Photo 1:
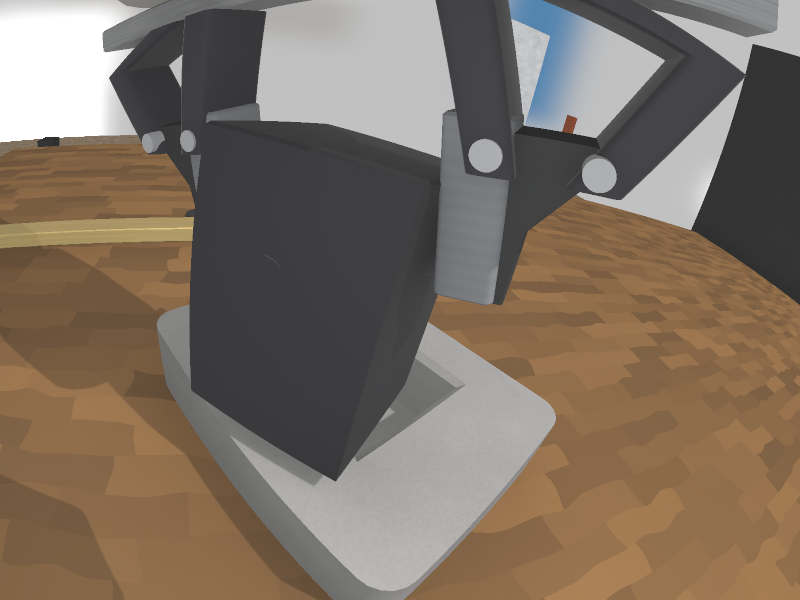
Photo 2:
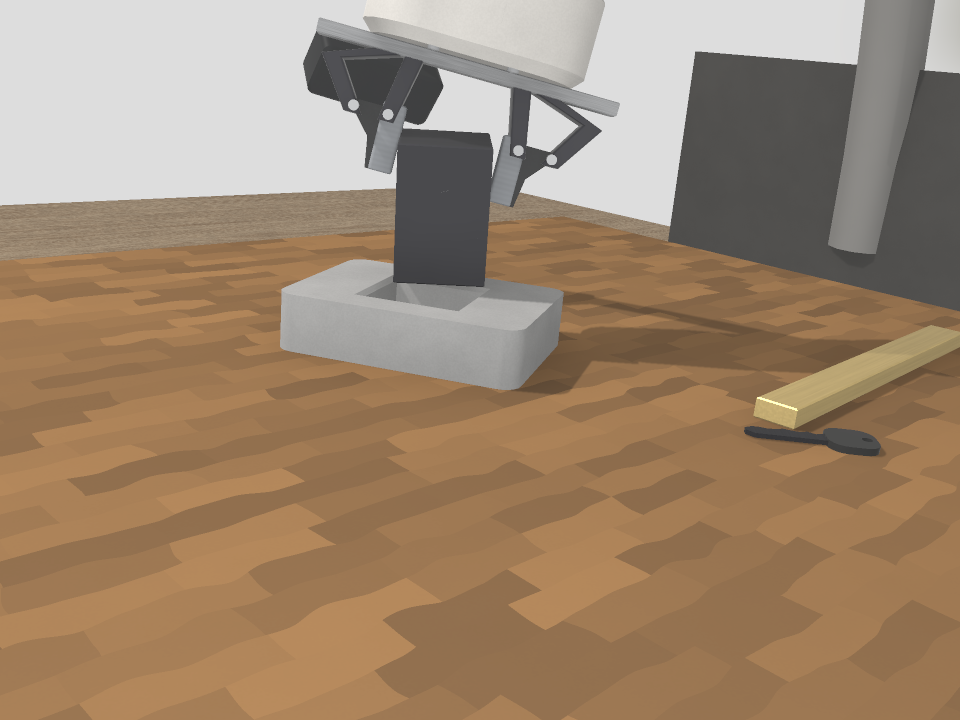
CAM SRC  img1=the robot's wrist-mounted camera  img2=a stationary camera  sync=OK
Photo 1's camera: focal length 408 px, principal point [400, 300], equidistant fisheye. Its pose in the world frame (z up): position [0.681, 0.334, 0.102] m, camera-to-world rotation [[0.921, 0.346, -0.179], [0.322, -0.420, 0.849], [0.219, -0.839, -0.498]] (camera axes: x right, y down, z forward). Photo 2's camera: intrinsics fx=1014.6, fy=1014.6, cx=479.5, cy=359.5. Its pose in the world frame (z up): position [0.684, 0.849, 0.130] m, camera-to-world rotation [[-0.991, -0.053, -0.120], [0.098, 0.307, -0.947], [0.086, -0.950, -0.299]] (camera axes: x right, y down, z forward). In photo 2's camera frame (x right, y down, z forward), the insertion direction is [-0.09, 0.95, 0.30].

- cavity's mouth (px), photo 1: [360, 370]
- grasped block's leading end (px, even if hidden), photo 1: [304, 391]
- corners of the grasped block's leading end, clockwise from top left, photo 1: [195, 392], [286, 328], [401, 386], [334, 479]
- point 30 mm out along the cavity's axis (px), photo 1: [380, 280]
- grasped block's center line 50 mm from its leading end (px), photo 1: [346, 194]
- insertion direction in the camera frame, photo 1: [-0.22, 0.84, 0.50]
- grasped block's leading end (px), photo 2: [439, 272]
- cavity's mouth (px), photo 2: [424, 291]
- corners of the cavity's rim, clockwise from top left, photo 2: [360, 294], [397, 275], [485, 289], [455, 309]
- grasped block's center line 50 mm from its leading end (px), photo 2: [444, 161]
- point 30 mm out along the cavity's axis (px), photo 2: [429, 223]
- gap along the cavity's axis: 4 mm
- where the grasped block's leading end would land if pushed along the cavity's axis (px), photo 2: [438, 281]
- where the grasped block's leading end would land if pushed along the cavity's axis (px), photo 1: [303, 403]
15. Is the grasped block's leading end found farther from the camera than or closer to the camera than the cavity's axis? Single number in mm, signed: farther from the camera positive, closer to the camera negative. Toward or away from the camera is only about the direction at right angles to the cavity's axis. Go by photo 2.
21
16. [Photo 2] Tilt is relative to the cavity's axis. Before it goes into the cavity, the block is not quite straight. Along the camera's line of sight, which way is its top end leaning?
Toward the camera
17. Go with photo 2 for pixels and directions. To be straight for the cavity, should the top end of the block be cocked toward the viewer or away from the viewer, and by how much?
Away from the viewer, 4.2°
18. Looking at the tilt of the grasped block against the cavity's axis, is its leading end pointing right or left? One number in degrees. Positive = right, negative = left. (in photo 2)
1.5
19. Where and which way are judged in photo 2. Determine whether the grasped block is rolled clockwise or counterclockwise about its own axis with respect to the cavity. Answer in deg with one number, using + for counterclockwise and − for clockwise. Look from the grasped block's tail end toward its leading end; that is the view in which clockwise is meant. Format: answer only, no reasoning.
19.2
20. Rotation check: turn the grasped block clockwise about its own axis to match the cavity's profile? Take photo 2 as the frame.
yes
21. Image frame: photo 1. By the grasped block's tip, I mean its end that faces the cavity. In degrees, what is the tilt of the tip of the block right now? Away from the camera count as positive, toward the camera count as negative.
-3.2°
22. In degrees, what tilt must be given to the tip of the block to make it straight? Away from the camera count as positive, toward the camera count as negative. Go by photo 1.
+3.2°
